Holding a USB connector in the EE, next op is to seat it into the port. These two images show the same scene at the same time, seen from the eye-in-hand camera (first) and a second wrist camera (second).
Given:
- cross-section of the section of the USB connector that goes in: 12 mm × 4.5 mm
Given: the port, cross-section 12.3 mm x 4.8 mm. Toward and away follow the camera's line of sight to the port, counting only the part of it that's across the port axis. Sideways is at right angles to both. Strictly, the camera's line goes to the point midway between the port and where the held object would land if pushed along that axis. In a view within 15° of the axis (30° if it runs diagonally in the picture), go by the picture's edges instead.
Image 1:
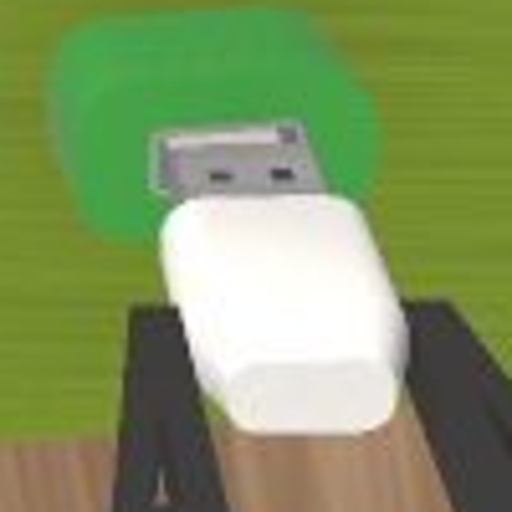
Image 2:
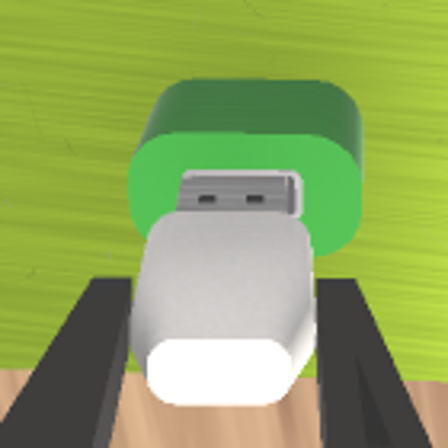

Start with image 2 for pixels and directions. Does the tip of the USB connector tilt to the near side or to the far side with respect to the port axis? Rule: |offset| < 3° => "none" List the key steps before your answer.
Tip at x=233, y=194
30 mm back along its center line: x=221, y=347
If it were straight, that would be at x=194, y=369
The difference has a component of 25.4 px to the near side
At about 9.51 px/mm, that's 25.4 / 9.51 = 2.7 mm
Its rear end leans asin(2.7 / 30) = 5° that way, so its tip points to the far side
=> Far side
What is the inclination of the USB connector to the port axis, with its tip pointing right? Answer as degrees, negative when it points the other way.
-4
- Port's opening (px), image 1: x=227, y=158
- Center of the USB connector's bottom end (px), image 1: x=239, y=165
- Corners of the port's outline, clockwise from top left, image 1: x=157, y=138, x=295, y=127, x=295, y=177, x=158, y=188
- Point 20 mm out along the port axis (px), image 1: x=286, y=266
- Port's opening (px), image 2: x=242, y=194
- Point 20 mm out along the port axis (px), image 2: x=220, y=300
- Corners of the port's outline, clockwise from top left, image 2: x=188, y=174, x=294, y=176, x=295, y=214, x=190, y=212
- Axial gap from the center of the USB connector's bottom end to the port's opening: 0.8 mm
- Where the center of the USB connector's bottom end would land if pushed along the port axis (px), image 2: x=234, y=191
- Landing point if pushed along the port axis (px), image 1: x=237, y=161
